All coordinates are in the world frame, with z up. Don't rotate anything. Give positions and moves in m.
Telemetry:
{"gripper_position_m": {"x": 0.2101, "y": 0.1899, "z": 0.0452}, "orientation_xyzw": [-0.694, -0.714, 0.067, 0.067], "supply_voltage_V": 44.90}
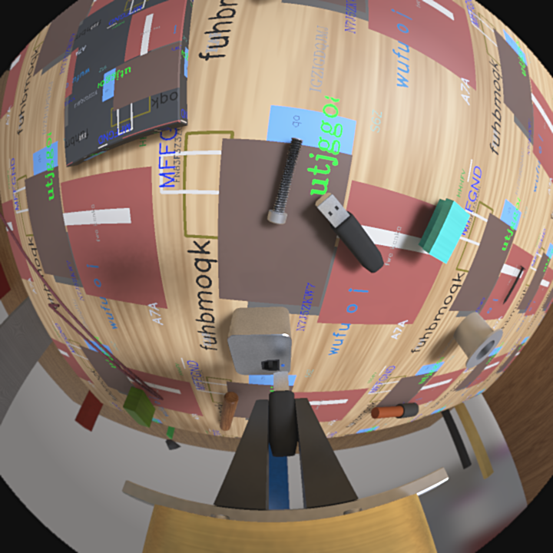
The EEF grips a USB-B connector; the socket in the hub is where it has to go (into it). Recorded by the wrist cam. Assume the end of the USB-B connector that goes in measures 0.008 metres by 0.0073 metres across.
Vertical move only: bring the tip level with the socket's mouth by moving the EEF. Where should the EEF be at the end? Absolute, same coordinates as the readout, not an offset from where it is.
{"x": 0.2101, "y": 0.1899, "z": 0.0373}
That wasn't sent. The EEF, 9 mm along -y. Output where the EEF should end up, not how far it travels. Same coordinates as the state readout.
{"x": 0.2101, "y": 0.1809, "z": 0.0452}
